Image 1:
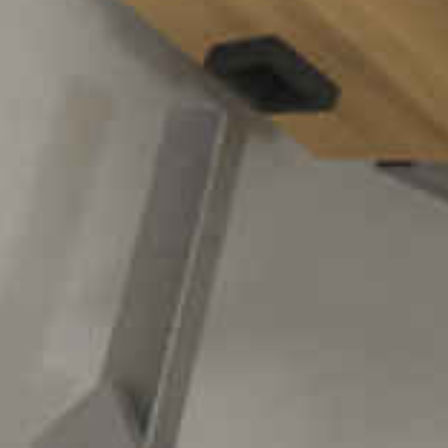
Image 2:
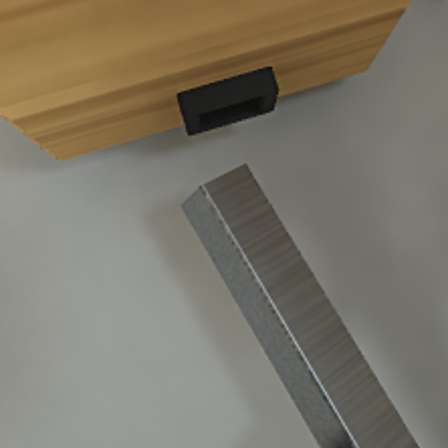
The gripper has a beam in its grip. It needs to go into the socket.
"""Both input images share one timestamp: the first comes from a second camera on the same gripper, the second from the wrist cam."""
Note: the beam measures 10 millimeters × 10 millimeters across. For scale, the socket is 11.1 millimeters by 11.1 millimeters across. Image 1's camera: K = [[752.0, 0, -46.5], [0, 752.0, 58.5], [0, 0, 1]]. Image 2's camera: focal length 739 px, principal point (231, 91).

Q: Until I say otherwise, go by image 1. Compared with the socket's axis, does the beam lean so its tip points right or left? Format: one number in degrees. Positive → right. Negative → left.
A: -12
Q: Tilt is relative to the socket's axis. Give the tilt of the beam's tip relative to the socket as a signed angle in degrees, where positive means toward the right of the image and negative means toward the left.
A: -12°
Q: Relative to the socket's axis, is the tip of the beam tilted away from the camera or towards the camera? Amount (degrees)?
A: towards, 8 degrees
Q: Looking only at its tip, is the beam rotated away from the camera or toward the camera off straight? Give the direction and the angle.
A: Toward the camera, 8°
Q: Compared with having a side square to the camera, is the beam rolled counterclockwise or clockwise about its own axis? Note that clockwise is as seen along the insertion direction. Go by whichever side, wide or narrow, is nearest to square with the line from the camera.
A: counterclockwise
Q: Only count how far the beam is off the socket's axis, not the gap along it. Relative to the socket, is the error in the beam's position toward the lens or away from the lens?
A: Toward the lens
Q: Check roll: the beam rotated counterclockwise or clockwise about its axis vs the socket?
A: clockwise
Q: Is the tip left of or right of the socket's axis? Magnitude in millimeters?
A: left, 5.6 mm
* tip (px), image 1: (209, 118)
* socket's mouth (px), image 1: (264, 86)
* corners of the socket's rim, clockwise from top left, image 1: (219, 70), (265, 65), (312, 103), (263, 106)
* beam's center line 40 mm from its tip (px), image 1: (149, 364)
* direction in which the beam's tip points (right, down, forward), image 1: [0.31, -0.93, 0.22]
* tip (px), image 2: (212, 184)
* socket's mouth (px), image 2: (231, 113)
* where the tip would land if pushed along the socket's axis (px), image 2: (194, 124)
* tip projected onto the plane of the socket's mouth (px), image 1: (236, 64)
